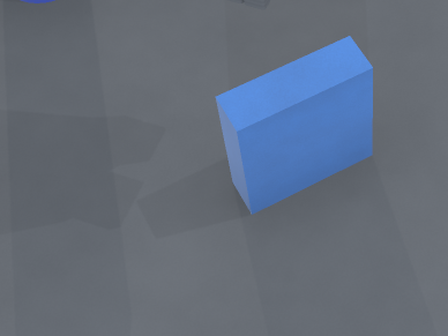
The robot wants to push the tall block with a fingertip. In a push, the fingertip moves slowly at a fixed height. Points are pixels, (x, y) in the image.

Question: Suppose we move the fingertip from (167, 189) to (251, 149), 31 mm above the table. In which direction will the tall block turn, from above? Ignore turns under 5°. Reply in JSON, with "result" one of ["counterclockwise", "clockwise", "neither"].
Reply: {"result": "neither"}
